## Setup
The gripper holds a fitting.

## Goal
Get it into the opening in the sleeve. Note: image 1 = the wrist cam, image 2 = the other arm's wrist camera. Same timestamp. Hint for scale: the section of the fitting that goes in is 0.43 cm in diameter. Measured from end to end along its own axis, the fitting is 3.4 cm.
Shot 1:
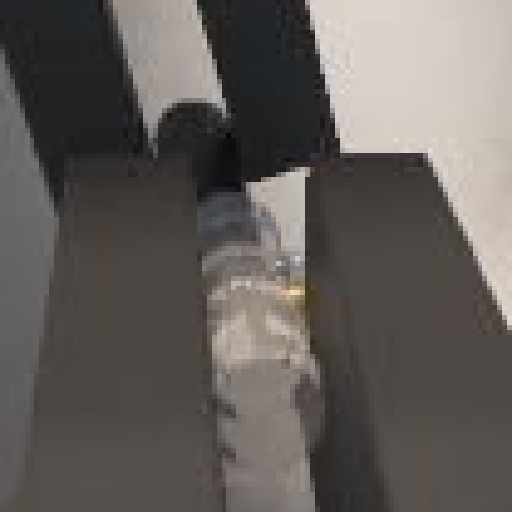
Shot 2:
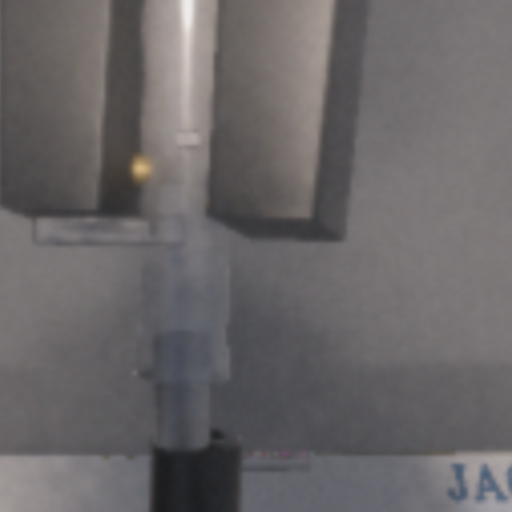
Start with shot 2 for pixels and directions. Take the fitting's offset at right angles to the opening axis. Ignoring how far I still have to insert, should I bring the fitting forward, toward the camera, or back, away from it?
I should bring it back.
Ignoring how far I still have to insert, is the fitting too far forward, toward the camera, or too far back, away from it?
It's too far forward.
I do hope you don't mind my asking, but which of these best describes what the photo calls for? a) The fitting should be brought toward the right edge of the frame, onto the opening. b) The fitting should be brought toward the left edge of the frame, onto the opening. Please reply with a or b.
a
